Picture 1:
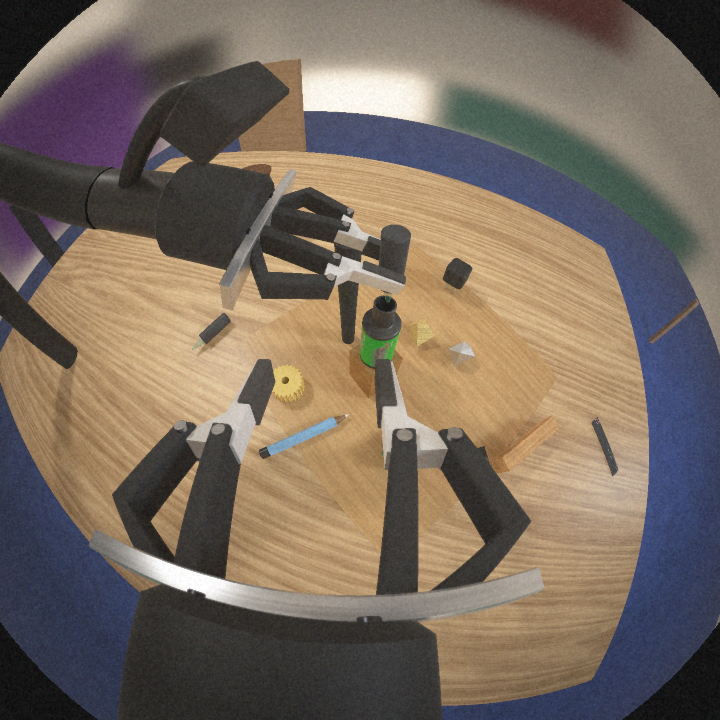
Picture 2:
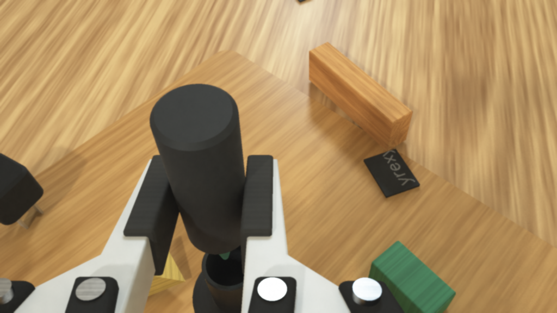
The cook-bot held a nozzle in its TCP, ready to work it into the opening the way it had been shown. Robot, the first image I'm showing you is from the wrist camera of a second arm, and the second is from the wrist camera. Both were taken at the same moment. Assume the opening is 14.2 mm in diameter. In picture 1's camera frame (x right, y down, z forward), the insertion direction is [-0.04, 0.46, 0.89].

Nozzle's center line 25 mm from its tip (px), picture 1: (390,278)
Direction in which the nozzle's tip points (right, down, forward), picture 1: [0.01, 0.42, 0.91]
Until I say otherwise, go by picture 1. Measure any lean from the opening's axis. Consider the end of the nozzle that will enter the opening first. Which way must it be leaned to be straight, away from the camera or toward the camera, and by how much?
Toward the camera, 3°
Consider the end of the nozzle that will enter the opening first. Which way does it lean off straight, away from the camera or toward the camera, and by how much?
Away from the camera, 3°
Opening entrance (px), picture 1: (385,303)
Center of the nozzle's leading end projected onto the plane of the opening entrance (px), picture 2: (225,258)
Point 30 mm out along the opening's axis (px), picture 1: (390,274)
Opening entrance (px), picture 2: (230,262)
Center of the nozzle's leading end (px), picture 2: (225,256)
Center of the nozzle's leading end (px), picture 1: (387,301)
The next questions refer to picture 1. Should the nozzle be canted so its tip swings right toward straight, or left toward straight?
Left
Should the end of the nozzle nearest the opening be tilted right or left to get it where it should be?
left
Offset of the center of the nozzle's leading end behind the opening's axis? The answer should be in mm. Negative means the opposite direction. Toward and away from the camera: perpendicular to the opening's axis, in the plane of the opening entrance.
1
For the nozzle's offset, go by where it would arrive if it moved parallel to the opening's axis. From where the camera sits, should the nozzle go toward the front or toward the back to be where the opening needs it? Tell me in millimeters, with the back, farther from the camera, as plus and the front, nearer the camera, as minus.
-1 mm
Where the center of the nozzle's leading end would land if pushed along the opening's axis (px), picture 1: (387,302)
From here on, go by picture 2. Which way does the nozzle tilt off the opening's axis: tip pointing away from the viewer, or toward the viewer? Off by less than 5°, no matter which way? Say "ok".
ok
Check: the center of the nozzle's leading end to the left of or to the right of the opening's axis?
Left
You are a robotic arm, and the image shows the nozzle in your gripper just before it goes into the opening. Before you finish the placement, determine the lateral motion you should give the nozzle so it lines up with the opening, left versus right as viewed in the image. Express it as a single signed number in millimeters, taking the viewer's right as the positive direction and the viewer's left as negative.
+1 mm
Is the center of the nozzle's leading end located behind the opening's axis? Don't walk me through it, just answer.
Yes
